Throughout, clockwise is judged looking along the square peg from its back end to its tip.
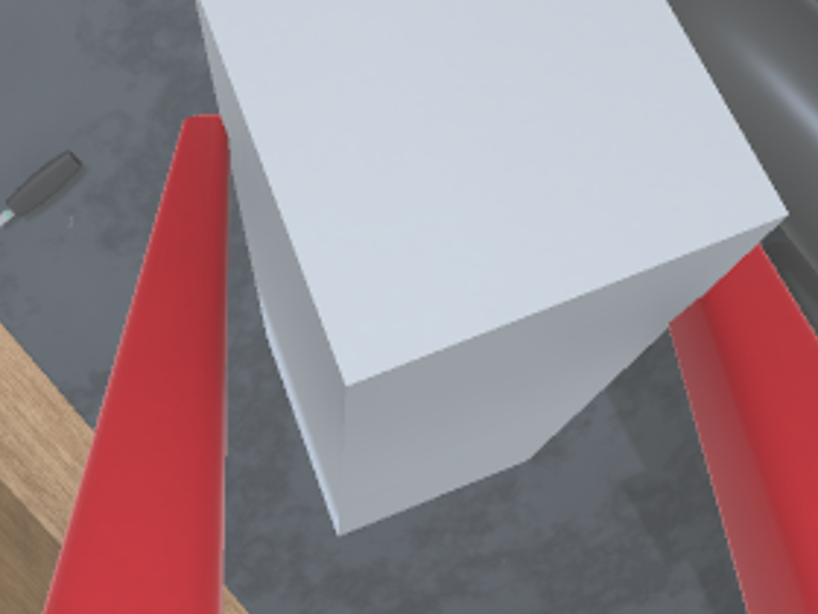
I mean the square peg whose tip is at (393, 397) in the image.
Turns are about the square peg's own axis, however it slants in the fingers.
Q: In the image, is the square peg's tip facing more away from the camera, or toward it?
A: away
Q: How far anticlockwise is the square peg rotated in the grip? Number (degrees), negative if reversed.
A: 19.7
